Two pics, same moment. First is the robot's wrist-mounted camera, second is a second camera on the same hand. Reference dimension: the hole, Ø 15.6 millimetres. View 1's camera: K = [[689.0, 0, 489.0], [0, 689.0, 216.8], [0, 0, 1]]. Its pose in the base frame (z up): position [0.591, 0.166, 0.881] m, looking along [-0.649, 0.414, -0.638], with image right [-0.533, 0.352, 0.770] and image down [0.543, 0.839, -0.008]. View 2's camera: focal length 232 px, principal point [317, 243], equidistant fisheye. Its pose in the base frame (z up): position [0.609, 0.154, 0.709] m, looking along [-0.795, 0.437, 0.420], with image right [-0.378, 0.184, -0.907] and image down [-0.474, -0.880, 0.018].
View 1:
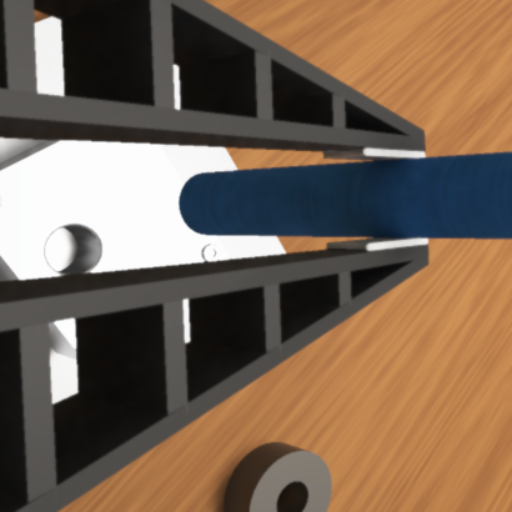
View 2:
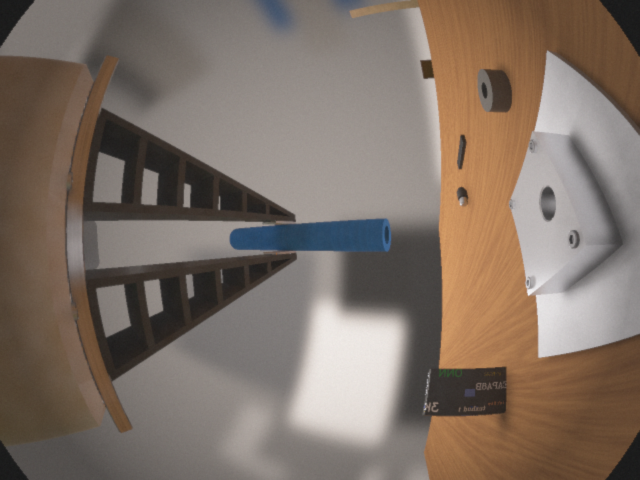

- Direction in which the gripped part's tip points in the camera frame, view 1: [-0.85, 0.01, 0.53]

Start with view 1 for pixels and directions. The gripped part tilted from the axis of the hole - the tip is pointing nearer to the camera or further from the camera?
Nearer

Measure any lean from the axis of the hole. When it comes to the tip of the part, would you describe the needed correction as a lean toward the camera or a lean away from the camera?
Away
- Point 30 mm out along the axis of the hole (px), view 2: [493, 203]
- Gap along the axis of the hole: 0.0809 m
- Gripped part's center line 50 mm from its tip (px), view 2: [298, 237]
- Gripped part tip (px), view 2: [386, 234]
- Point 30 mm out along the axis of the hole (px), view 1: [114, 252]
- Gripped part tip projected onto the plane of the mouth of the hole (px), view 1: [76, 209]
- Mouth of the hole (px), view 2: [547, 203]
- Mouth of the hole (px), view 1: [74, 250]
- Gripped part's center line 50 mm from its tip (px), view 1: [363, 199]
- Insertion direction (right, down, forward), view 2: [0.91, -0.02, -0.42]
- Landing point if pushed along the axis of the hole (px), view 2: [547, 231]

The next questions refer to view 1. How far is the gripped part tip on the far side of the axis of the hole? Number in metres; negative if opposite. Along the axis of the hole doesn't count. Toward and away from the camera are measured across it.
0.0004
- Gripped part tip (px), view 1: [207, 203]
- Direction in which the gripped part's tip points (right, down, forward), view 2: [0.85, -0.01, -0.53]
